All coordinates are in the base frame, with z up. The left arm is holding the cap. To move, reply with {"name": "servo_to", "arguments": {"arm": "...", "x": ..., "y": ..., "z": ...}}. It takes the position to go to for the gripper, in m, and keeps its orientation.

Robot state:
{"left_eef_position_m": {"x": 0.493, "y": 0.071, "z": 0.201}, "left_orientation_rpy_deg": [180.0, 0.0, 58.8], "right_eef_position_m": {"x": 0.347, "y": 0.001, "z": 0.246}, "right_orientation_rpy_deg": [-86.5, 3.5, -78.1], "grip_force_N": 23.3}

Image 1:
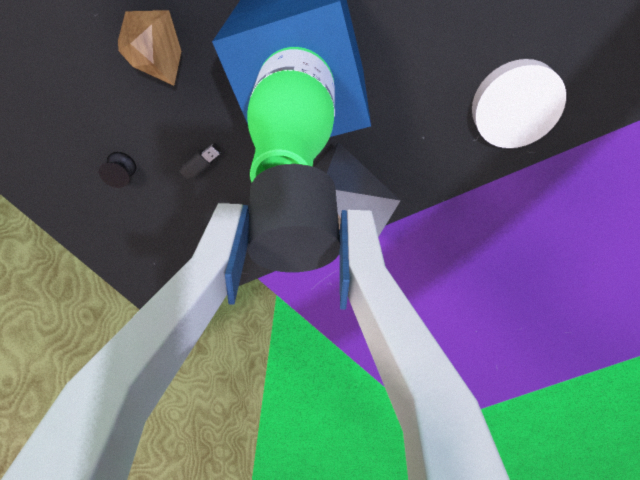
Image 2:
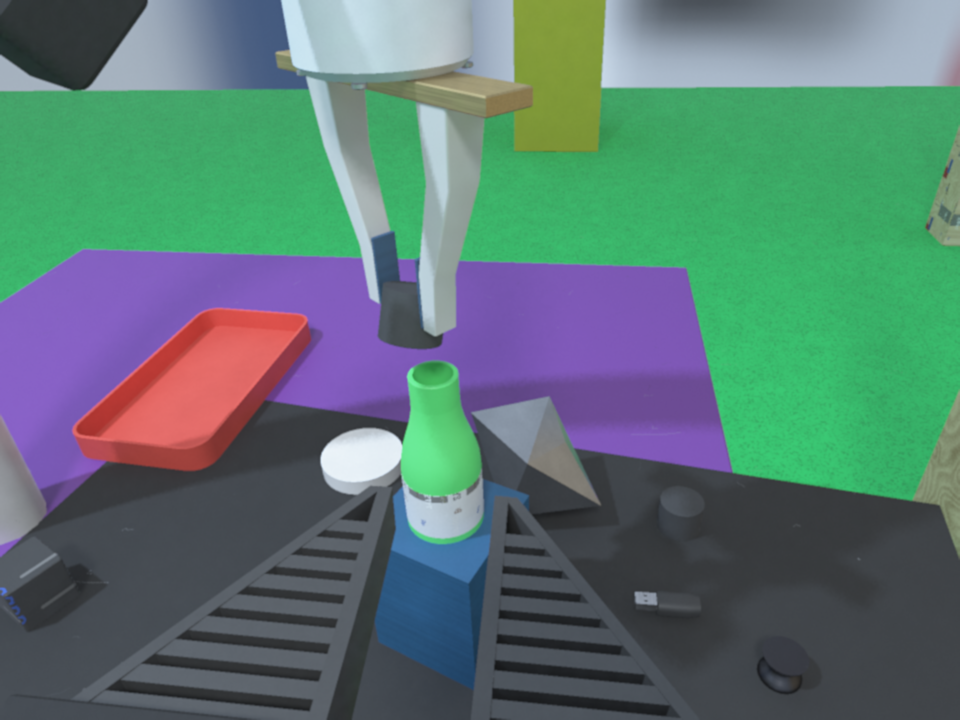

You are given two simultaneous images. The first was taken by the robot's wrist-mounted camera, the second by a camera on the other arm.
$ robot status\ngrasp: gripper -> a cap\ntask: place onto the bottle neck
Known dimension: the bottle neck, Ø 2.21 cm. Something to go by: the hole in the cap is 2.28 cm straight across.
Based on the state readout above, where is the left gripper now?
{"x": 0.493, "y": 0.071, "z": 0.201}
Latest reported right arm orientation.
[-86.5, 3.5, -78.1]
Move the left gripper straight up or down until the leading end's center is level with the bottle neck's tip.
{"name": "servo_to", "arguments": {"arm": "left", "x": 0.493, "y": 0.071, "z": 0.183}}
